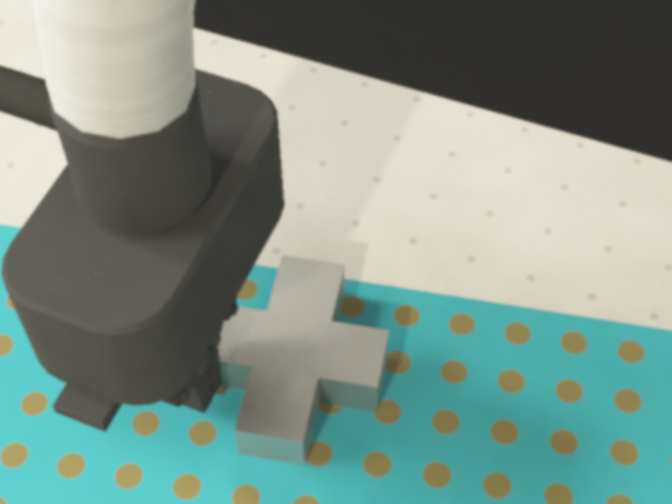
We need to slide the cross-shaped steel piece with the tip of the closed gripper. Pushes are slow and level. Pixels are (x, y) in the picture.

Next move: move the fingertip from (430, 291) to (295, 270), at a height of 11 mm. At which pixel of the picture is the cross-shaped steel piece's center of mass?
(293, 356)

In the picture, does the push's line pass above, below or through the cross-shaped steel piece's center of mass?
Above it

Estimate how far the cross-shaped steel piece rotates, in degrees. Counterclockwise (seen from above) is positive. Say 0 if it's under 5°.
31
